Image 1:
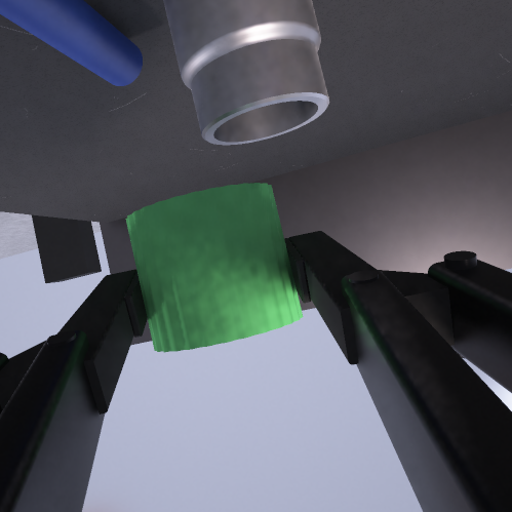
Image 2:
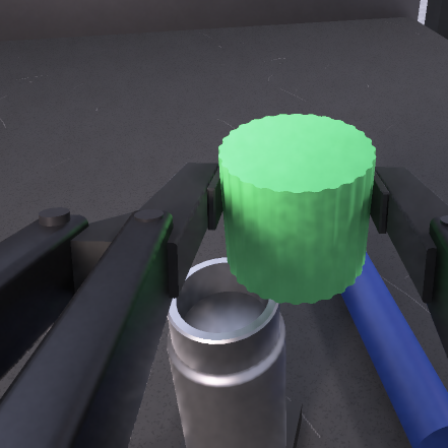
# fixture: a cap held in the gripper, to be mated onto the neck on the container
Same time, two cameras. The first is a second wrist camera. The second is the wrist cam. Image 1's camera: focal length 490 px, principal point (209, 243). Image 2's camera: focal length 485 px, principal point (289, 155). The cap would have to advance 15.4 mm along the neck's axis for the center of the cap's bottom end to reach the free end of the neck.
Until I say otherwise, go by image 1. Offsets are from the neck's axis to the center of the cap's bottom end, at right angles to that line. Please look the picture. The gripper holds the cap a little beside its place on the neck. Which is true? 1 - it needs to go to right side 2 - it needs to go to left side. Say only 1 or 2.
1
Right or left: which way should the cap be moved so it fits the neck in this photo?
right
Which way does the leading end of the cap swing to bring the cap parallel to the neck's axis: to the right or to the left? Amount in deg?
0°
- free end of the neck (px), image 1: (265, 123)
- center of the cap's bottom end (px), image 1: (199, 204)
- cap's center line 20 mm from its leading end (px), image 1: (217, 285)
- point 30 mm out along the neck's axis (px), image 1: (294, 244)
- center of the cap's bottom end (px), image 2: (295, 251)
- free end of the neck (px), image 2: (223, 294)
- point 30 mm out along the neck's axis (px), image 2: (214, 207)
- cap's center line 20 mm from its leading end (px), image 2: (296, 188)
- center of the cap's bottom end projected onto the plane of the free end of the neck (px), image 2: (295, 293)
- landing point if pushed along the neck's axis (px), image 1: (185, 143)
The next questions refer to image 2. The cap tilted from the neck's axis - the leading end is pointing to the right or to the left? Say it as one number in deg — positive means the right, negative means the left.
0
